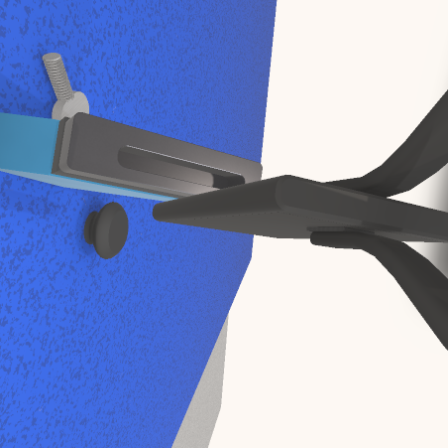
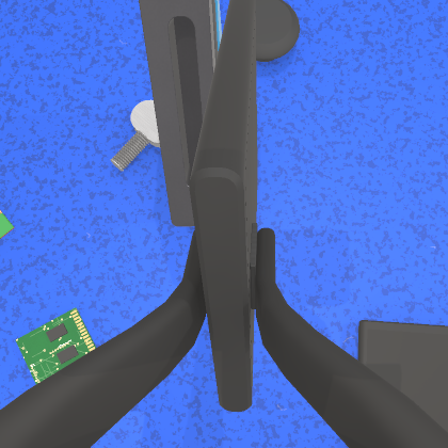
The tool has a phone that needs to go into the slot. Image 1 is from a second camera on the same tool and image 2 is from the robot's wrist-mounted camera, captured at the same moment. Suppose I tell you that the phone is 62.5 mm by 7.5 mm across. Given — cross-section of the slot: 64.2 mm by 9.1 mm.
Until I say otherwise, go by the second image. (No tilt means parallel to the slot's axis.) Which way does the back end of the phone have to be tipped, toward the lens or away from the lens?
Toward the lens
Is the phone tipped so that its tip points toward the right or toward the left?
Its tip points toward the right.
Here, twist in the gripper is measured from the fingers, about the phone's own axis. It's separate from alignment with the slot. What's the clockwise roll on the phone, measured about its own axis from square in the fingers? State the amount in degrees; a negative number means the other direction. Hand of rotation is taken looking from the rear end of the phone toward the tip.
0.0
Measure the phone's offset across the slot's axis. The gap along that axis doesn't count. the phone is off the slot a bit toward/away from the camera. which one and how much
toward, 14 mm
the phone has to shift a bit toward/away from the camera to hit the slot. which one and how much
away, 14 mm
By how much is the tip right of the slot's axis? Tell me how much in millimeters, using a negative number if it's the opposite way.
19
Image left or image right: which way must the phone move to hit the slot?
Image left
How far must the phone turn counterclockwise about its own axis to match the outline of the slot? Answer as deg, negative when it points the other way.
-0.4
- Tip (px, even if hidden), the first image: [222, 221]
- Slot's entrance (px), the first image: [187, 171]
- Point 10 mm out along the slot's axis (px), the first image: [196, 170]
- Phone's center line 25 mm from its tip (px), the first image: [248, 220]
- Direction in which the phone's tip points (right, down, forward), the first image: [-0.50, 0.00, 0.86]
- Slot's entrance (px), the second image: [189, 112]
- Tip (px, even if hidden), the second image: [245, 99]
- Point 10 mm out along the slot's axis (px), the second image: [187, 121]
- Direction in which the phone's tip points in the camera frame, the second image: [0.03, -0.71, 0.70]
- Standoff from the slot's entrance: 21 mm
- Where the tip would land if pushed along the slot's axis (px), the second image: [244, 82]
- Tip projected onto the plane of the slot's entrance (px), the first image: [200, 220]
